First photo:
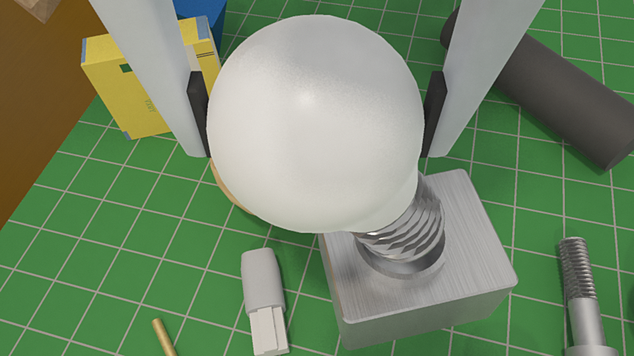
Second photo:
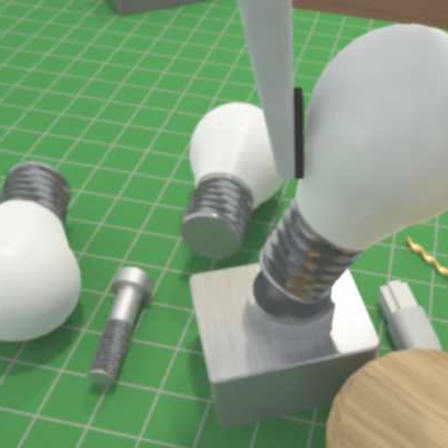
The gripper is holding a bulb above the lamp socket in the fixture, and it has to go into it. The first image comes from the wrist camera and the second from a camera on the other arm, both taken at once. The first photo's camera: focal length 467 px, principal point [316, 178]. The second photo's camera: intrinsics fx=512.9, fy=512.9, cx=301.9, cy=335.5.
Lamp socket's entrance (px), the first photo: [402, 234]
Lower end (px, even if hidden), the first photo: [404, 224]
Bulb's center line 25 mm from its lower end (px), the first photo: [371, 187]
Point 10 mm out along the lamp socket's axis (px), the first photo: [405, 218]
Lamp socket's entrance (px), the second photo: [292, 288]
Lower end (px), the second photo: [293, 273]
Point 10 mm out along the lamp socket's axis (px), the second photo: [293, 267]
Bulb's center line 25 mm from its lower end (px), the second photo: [334, 217]
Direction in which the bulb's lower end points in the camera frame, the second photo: [-0.48, 0.55, 0.68]
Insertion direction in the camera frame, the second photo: [-0.04, 0.58, 0.82]
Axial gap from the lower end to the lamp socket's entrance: 7.2 mm
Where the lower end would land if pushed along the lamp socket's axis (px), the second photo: [292, 287]
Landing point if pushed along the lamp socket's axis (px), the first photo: [402, 234]
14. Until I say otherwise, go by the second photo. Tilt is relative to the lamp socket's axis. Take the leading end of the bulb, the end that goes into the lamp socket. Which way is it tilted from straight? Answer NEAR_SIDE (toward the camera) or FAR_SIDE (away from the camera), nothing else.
NEAR_SIDE
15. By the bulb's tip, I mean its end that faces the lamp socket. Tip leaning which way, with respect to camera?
Toward the camera.
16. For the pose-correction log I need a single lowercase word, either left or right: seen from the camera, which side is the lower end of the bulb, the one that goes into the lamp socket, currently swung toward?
left
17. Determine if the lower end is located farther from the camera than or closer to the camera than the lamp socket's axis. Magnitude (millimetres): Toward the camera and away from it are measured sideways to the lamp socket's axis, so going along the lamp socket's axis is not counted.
0.3 mm farther
